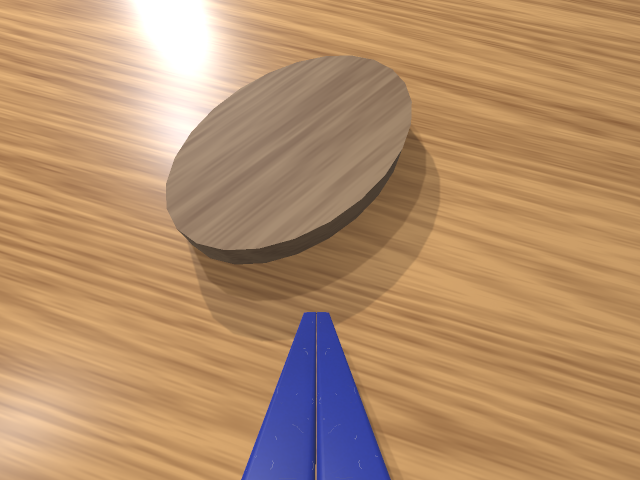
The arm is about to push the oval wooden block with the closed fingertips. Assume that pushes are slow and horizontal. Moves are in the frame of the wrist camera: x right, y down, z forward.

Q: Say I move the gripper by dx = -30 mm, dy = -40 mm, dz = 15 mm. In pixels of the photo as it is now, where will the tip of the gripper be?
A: (251, 225)

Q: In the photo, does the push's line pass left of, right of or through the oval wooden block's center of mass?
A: Left of it

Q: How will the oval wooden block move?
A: It slides, and turns clockwise by about 10° (seen from above).
